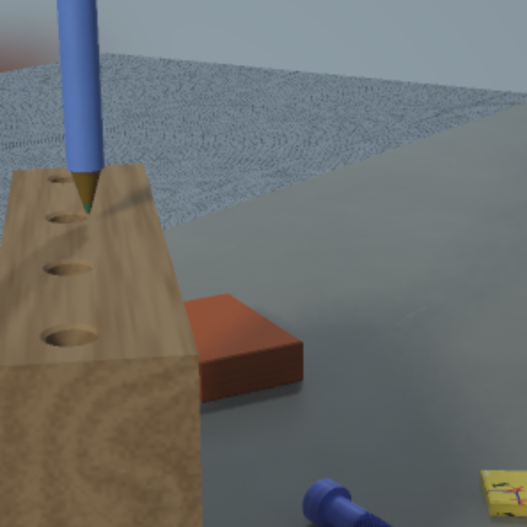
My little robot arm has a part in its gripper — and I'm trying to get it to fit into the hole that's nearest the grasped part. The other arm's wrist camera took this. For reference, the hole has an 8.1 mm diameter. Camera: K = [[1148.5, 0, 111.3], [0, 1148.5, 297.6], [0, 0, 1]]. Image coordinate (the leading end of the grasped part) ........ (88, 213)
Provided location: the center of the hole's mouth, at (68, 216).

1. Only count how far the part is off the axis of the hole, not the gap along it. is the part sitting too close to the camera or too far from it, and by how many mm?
too close to the camera, 5 mm
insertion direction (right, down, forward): [0.04, 0.94, 0.34]
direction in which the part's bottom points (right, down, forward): [0.04, 0.94, 0.34]
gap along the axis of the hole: 2 mm
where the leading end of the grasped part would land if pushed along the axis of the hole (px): (88, 222)
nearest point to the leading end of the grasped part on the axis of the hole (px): (67, 208)
